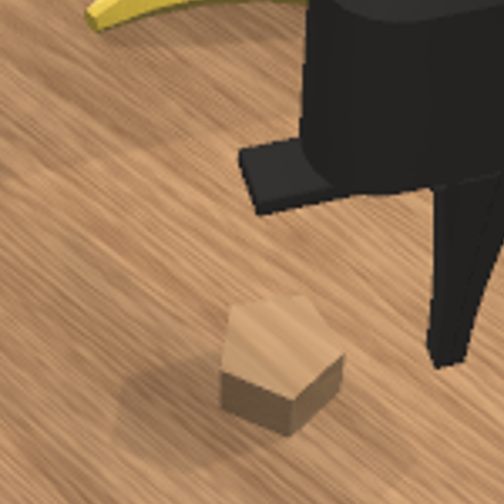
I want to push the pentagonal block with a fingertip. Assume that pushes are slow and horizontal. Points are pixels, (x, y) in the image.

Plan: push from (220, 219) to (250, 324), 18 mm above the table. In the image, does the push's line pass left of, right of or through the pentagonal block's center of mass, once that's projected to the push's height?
Left of it

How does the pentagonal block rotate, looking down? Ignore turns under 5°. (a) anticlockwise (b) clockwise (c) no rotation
a
